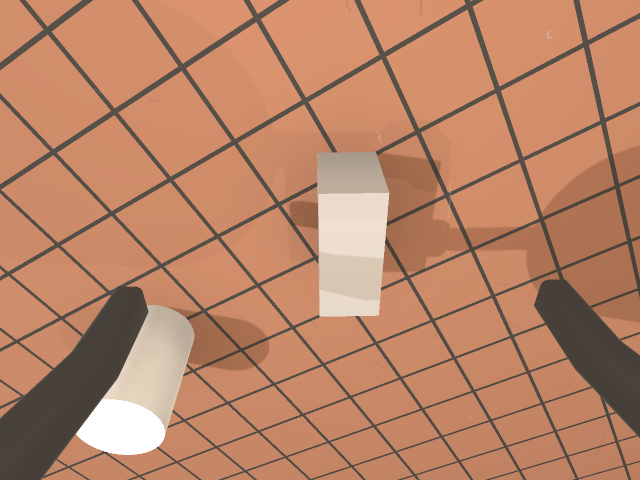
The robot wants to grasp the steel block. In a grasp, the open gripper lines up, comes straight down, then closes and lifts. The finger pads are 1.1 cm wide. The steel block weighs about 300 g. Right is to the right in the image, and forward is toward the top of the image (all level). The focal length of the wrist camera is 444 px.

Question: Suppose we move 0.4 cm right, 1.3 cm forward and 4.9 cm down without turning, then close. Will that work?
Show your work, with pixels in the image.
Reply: Open fingertips: [192, 182] and [498, 178]
Their height above the table: 1.4 cm
Way in: clear.
The fingers overlap it by 2.0 cm from their tips.
Width at the pads: 2.1 cm
Once gripped, the pads press on it head-on.
Weight: about 300 g
Center of mass: [347, 234], 2.3 cm horizontally from the middle of where it's gripped
The pads can hold that.
Answer: Yes

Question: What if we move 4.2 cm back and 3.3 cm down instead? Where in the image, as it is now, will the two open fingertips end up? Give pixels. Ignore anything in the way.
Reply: [194, 328] and [473, 323]

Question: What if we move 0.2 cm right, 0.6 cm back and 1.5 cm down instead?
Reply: [171, 284] and [516, 279]

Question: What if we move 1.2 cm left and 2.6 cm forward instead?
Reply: [74, 219] and [518, 212]

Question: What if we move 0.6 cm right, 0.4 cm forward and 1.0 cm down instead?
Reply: [174, 269] and [547, 263]

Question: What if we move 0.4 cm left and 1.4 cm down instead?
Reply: [147, 271] and [505, 265]

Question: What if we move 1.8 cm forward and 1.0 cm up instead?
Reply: [116, 272] and [575, 264]

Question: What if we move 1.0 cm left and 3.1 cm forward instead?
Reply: [75, 200] and [530, 194]

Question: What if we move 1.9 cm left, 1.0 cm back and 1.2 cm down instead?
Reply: [104, 301] and [453, 295]
